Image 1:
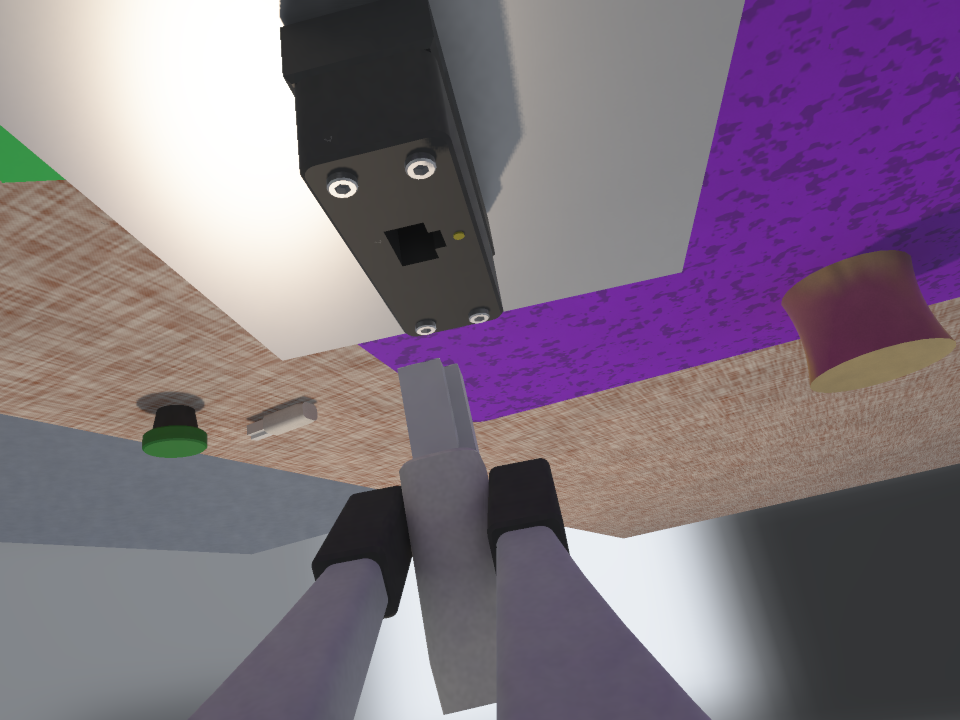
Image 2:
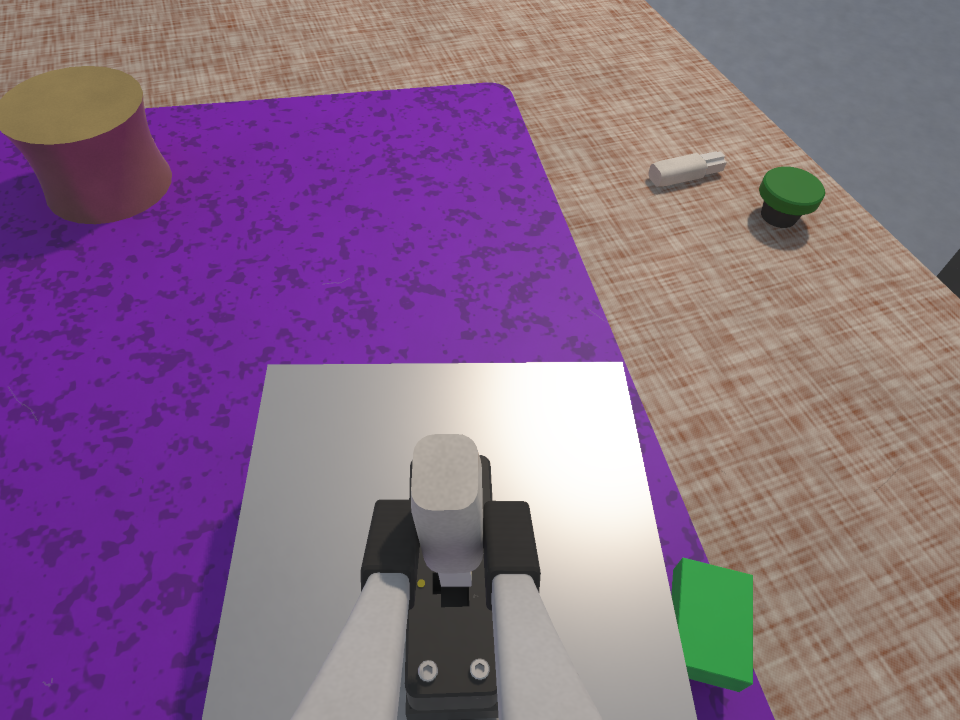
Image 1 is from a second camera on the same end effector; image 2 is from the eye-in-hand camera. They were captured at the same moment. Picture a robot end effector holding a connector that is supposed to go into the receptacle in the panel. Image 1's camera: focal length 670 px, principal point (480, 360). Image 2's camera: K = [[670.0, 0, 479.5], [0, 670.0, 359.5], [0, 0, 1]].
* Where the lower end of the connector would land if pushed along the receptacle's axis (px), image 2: (455, 599)

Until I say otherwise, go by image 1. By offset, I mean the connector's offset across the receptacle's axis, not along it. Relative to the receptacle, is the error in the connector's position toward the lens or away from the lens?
Toward the lens

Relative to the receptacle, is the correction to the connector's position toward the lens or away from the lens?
Away from the lens
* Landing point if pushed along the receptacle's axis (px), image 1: (406, 233)
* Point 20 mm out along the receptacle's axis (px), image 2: (455, 554)
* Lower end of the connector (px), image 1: (426, 377)
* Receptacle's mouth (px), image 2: (454, 582)

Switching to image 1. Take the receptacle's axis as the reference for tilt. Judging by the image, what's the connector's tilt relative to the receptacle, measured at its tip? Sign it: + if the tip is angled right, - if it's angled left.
-3°

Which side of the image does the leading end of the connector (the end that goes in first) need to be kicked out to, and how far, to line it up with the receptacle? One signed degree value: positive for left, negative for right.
-3°
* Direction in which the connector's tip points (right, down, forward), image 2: [0.01, 0.56, 0.83]
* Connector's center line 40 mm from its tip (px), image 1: (477, 645)
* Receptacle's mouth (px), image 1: (412, 245)

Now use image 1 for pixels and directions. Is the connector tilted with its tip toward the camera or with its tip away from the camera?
It's tilted 4° with its tip away from the camera.

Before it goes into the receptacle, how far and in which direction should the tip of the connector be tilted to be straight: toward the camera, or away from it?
4° toward the camera
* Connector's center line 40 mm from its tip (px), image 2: (447, 488)
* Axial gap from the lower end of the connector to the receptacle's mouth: 27.4 mm
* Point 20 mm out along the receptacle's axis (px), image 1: (426, 345)
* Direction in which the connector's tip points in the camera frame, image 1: [-0.21, -0.87, 0.44]
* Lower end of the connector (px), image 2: (456, 559)

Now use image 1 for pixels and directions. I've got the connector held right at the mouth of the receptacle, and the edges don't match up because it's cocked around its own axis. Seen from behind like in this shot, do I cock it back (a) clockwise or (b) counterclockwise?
b
